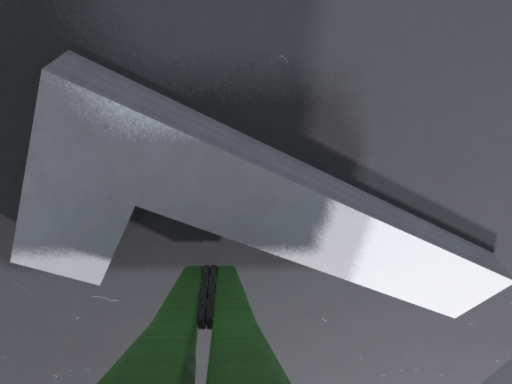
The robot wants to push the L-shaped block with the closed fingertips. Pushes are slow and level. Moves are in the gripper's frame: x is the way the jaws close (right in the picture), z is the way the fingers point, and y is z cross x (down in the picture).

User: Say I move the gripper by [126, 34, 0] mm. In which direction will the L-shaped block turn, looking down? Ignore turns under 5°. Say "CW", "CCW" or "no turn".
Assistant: no turn

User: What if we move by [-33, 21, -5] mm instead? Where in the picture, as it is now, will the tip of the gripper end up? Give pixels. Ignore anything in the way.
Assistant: [121, 317]
